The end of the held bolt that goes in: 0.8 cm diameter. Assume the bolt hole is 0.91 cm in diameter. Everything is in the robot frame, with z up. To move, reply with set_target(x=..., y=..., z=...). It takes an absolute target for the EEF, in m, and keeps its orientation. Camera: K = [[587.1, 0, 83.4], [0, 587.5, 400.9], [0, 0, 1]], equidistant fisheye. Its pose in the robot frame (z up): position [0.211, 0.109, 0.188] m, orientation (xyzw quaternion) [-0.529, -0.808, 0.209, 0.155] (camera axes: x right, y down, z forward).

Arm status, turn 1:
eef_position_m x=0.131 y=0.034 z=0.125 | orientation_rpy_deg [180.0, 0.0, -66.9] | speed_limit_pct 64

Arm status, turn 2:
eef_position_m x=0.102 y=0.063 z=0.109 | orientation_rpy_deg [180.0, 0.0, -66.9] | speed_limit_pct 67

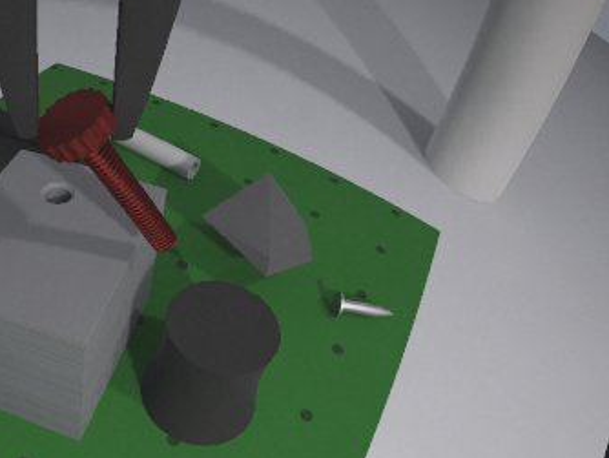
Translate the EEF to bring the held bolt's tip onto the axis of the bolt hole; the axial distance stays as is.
set_target(x=0.084, y=0.021, z=0.109)
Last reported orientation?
[180.0, 0.0, -66.9]
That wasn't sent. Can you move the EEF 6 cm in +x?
set_target(x=0.162, y=0.063, z=0.109)
